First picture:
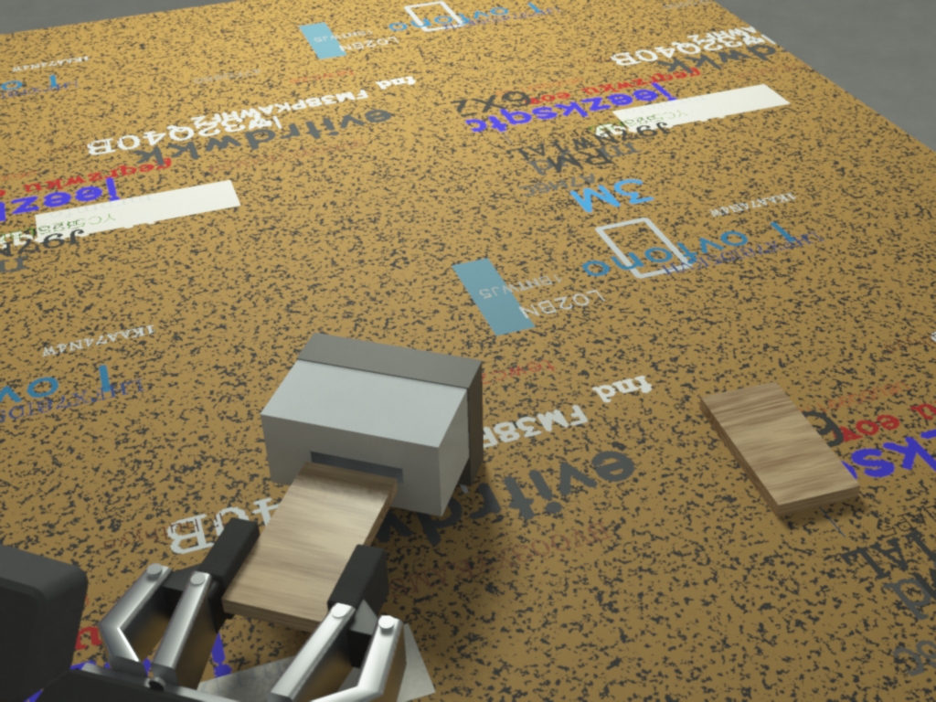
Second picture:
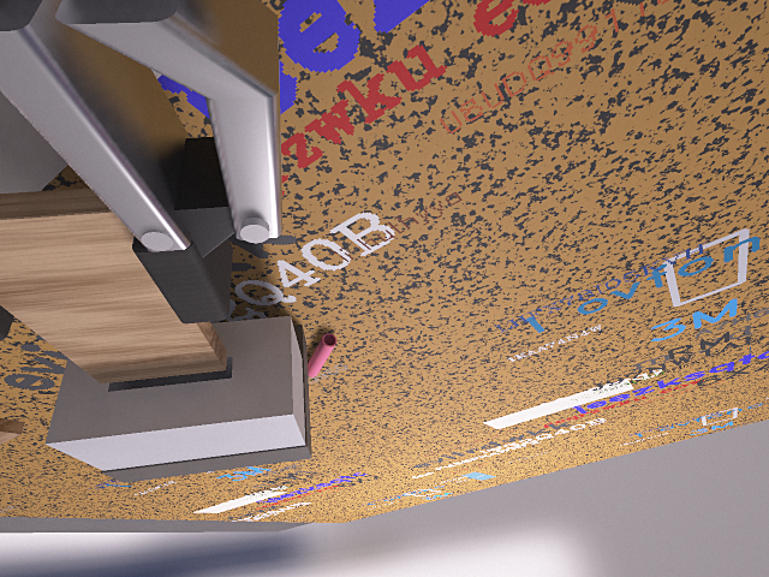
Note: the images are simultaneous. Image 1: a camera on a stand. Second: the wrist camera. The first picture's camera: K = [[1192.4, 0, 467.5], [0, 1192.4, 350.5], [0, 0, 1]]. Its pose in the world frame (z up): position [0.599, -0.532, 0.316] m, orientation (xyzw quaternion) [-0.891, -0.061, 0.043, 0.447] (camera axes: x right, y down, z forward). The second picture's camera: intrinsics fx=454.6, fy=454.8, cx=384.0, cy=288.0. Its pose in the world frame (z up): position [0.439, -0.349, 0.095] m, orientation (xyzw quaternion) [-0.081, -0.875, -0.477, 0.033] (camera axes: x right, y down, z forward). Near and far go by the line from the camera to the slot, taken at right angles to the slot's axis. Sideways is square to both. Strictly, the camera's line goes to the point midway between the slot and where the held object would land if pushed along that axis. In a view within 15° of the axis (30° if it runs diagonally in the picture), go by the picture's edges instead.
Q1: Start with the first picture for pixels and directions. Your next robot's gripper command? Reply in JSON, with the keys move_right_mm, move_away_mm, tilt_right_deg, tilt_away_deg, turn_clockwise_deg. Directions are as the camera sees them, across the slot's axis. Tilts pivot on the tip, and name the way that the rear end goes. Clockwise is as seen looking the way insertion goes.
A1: {"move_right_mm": 0.0, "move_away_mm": 0.0, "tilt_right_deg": 0, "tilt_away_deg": 0, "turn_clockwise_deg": 0}
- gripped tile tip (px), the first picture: (351, 476)
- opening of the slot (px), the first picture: (356, 467)
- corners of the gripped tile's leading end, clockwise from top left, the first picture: (306, 460), (396, 478), (397, 491), (307, 473)
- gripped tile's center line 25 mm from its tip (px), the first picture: (324, 525)
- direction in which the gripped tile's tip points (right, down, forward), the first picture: [0.29, -0.57, 0.77]
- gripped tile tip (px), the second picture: (166, 367)
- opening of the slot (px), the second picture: (172, 373)
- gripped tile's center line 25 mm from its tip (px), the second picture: (128, 325)
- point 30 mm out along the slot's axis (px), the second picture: (128, 324)
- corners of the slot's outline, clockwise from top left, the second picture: (112, 369), (232, 356), (231, 378), (107, 391)
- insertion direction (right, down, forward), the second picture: [-0.04, 0.55, 0.83]
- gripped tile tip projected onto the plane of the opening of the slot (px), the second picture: (172, 373)
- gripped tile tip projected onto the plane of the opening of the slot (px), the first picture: (356, 467)
